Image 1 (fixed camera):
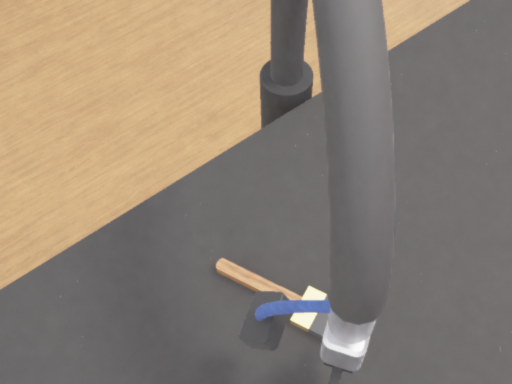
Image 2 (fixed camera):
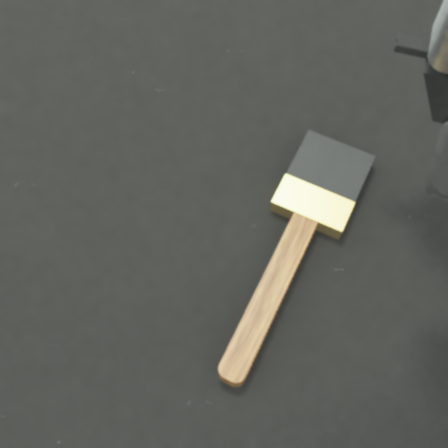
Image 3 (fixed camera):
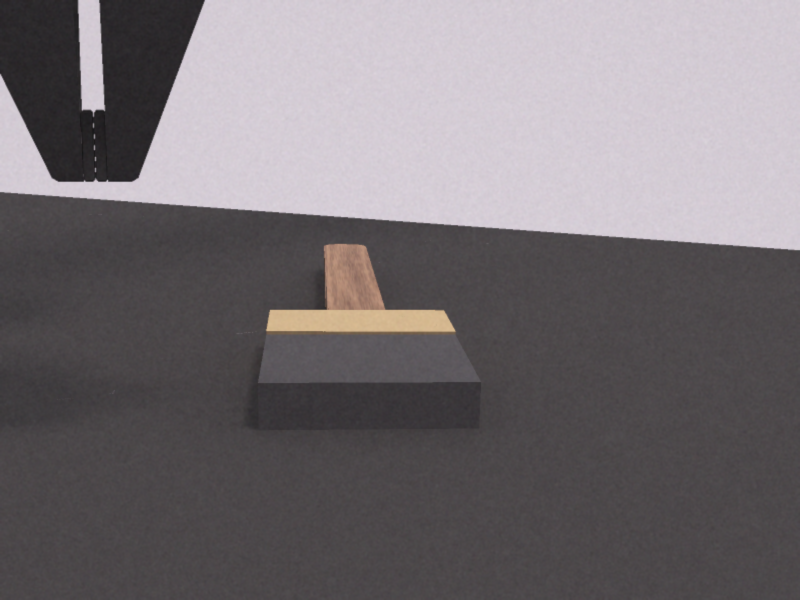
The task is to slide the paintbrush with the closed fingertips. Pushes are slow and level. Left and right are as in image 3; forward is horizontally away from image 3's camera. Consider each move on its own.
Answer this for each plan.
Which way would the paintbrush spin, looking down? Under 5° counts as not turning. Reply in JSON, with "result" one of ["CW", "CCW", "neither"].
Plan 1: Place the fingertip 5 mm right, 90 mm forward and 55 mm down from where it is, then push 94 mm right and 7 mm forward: {"result": "CW"}
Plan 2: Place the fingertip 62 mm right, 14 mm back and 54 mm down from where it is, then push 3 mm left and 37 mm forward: {"result": "neither"}
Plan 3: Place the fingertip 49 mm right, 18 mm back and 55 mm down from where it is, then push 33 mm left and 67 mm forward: {"result": "CW"}
